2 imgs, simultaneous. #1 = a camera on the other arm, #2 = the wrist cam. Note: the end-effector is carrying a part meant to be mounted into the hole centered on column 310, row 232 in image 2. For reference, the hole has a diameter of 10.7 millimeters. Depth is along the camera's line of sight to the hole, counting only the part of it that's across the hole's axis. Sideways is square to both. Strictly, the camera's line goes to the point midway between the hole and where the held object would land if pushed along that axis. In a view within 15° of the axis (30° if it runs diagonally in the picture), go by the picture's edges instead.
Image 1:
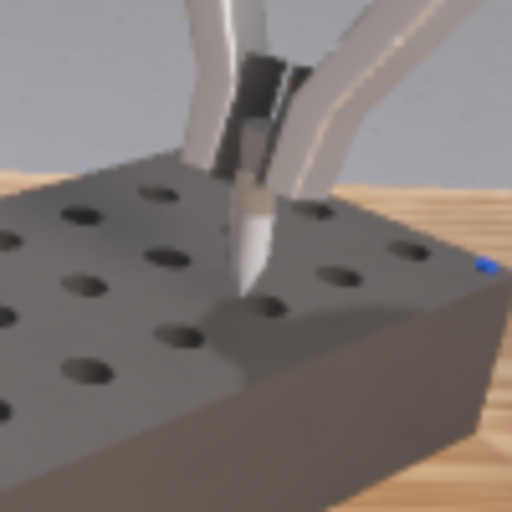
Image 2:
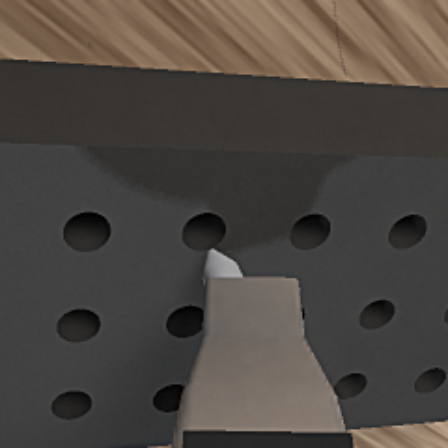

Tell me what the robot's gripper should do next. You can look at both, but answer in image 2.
Swing the part's back end 2.3 deg towards the camera, pivoting on its leading end. Move the part 23.1 mm right and 10.4 mm away from the camera. Then push it straight in.
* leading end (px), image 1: (241, 291)
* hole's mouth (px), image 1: (179, 336)
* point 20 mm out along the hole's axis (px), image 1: (194, 248)
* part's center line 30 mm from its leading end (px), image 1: (259, 161)
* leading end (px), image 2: (211, 253)
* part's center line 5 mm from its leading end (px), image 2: (217, 266)
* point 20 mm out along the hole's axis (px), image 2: (341, 281)
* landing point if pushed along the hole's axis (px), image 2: (209, 248)
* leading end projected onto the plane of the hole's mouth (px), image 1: (239, 299)
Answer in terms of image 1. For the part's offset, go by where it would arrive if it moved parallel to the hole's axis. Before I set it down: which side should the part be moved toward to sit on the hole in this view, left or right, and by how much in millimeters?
Left, 10.8 millimeters
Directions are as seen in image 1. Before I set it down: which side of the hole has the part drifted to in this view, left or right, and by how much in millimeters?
Right, 10.8 millimeters
